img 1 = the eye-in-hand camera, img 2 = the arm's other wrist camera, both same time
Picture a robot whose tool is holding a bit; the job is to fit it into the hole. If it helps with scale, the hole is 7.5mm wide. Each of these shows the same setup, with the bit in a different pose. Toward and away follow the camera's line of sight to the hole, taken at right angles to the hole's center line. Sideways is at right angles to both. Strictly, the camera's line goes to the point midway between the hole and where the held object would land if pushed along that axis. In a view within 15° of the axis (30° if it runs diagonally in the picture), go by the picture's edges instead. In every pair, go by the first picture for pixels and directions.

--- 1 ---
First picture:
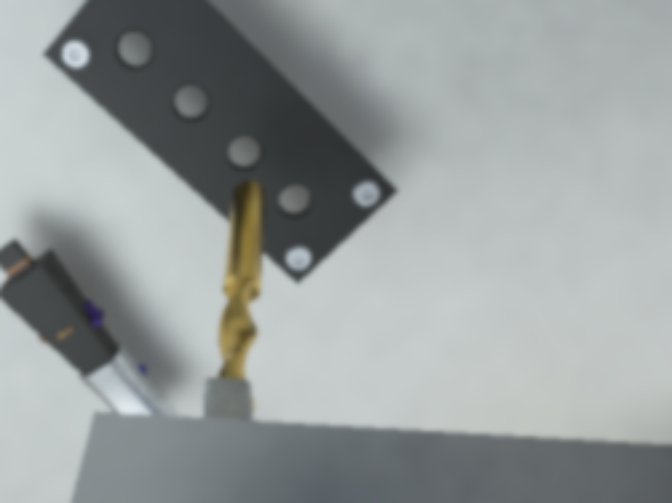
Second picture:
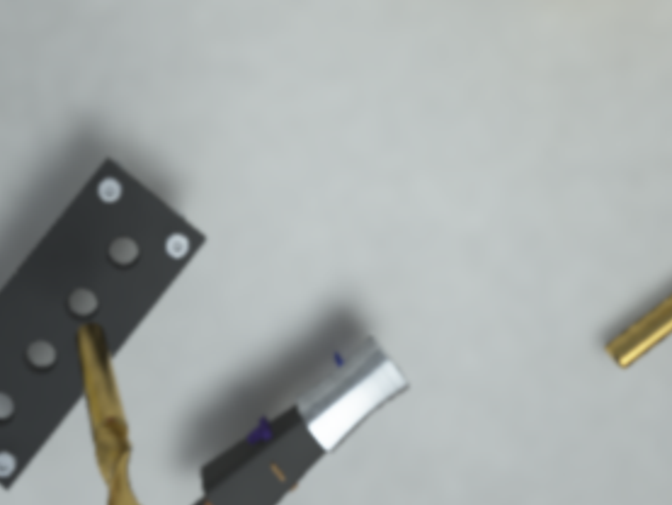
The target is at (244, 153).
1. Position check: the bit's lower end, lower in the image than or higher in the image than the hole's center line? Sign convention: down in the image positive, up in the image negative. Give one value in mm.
4
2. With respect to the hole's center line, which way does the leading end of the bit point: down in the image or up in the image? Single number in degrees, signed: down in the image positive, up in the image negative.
-12
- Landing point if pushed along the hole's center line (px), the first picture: (246, 170)

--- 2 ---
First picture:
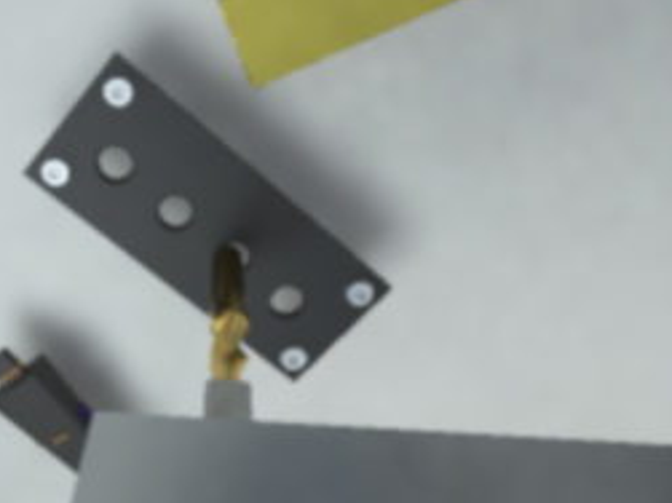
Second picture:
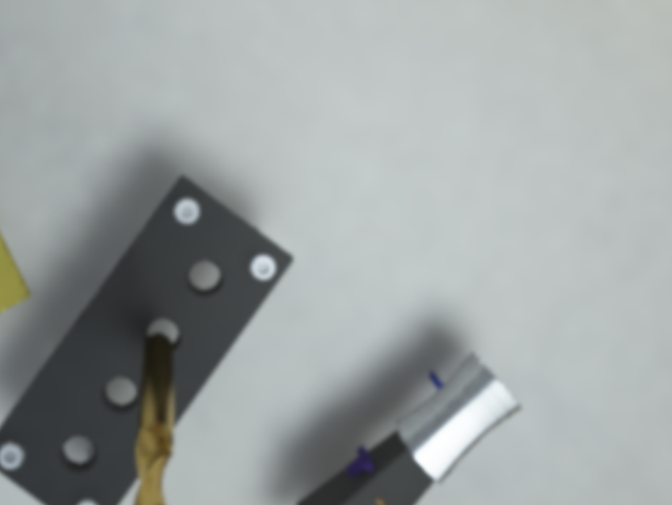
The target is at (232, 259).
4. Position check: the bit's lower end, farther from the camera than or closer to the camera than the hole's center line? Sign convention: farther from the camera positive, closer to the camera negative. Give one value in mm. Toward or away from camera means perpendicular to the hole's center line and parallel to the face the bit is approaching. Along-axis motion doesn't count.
-1
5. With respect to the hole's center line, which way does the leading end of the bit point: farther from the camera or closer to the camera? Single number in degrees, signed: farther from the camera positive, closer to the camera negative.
0
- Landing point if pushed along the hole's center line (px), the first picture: (227, 254)

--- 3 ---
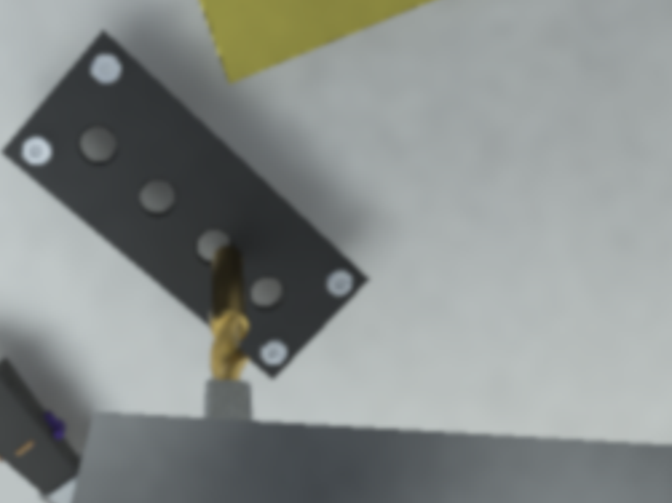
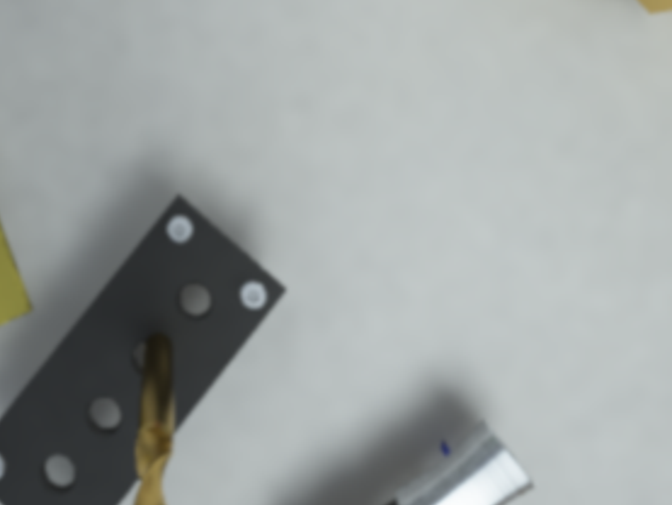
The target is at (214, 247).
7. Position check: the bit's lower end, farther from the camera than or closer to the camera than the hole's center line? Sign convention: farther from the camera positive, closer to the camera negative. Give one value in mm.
4
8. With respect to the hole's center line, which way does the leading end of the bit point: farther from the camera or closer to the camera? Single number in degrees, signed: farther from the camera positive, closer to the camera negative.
-3
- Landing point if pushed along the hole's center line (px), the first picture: (227, 257)

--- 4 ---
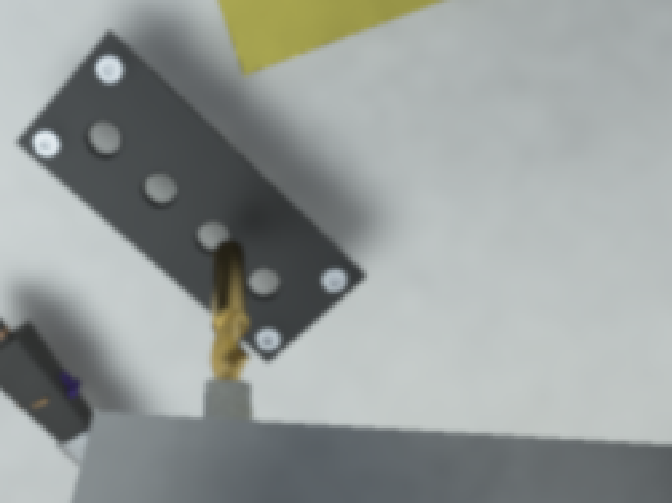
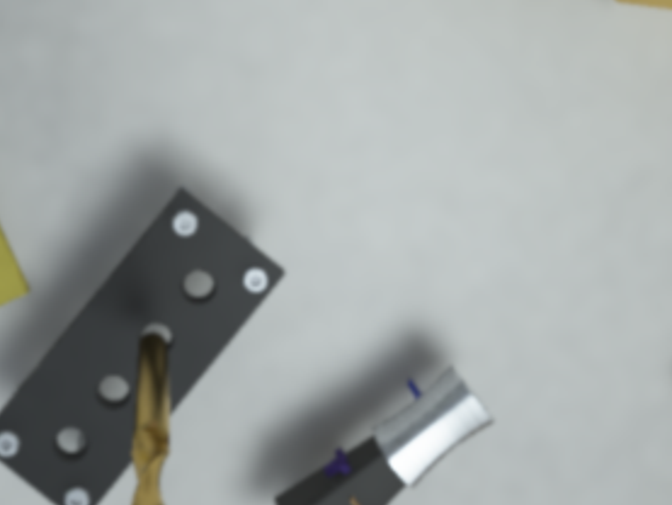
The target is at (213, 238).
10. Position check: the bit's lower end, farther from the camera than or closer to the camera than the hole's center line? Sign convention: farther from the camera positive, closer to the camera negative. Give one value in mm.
-1
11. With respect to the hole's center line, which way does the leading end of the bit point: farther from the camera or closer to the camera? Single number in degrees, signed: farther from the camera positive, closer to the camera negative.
-1
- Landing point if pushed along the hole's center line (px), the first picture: (230, 237)

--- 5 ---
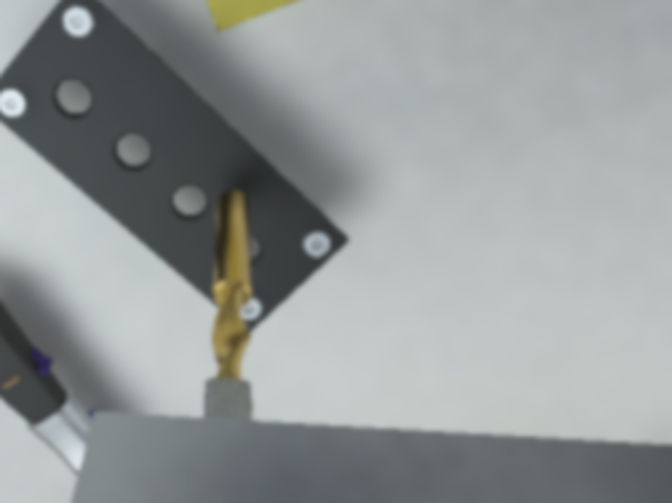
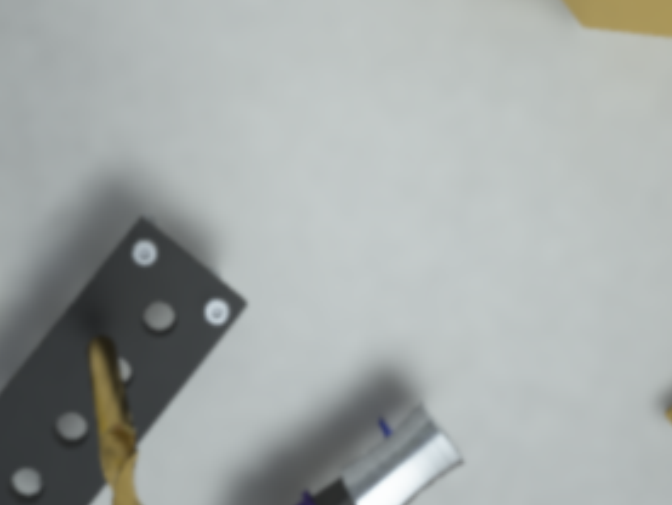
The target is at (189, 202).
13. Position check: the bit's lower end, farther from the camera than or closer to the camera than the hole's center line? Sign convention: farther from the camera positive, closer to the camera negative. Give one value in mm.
-2
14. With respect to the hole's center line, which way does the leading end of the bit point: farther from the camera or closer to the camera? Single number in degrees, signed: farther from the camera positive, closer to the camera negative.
-10
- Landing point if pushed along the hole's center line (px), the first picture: (232, 193)

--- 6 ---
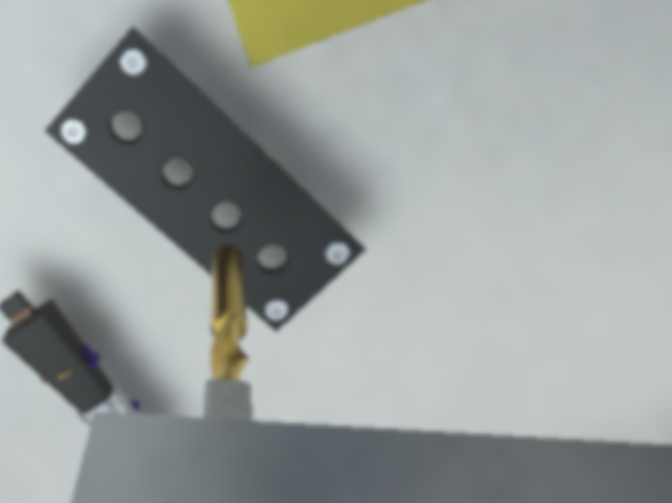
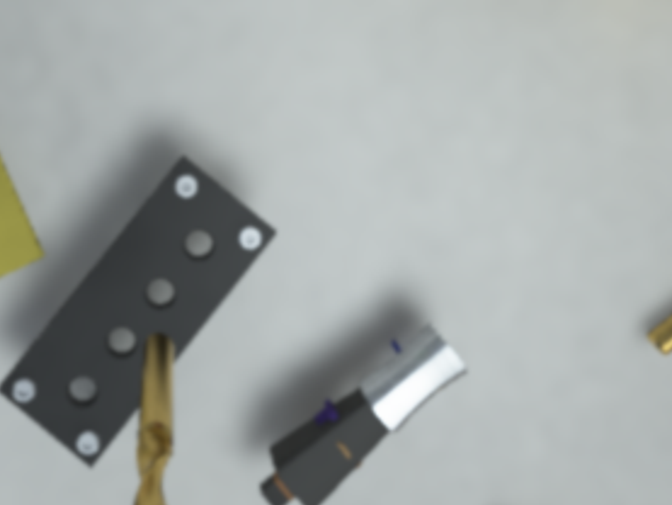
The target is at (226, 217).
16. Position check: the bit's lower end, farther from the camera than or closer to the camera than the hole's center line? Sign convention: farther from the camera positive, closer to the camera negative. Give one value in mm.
0
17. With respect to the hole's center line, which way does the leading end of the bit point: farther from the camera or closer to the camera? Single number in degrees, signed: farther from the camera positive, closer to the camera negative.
0
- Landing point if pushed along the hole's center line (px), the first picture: (226, 217)
